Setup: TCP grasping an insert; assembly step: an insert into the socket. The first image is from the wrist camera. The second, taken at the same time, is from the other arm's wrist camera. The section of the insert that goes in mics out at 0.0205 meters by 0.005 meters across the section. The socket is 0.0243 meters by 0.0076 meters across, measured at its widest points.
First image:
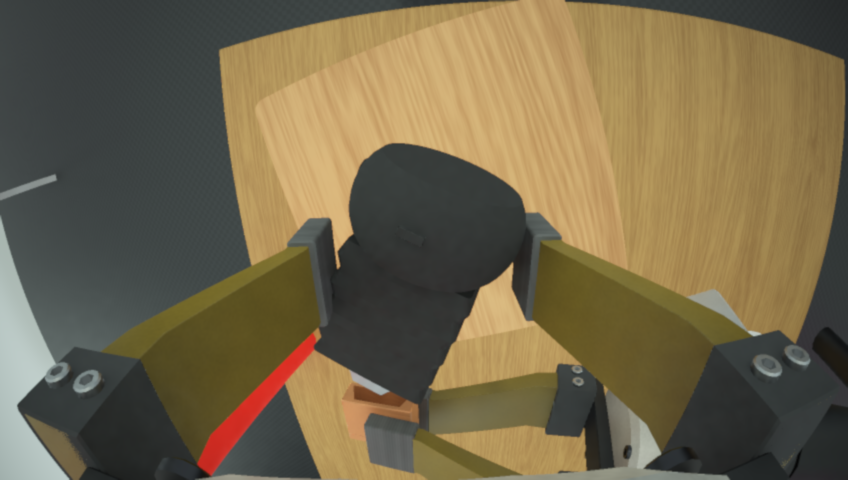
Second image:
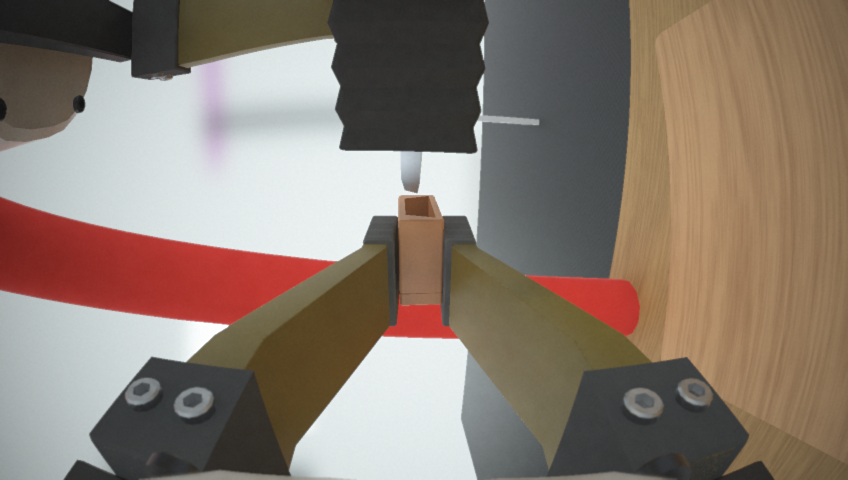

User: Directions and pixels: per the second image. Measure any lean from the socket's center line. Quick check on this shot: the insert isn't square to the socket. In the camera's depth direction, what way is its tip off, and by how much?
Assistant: Away from the camera, 22°
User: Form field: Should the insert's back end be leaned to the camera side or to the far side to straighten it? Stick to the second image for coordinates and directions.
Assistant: The back end should be leaned 22° to the far side.
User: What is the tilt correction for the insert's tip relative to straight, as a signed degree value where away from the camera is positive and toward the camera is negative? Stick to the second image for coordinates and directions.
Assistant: -22°
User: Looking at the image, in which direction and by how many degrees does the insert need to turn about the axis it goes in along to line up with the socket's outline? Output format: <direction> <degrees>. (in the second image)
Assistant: counterclockwise 5
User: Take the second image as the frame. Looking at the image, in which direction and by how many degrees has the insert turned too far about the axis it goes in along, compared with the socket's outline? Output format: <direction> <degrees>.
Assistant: clockwise 5
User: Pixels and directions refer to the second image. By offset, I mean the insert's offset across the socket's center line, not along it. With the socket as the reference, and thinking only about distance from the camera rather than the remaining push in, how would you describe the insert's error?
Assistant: Further from the camera than the target
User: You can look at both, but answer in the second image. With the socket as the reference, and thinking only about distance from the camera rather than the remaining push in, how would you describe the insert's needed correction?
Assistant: Closer to the camera
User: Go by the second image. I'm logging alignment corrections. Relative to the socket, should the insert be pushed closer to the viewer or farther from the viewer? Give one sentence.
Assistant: It should be pushed closer to the viewer.
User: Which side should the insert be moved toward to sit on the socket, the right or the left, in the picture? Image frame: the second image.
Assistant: right
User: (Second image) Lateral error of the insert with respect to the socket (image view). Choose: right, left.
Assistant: Left
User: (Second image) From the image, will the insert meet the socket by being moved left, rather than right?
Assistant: No
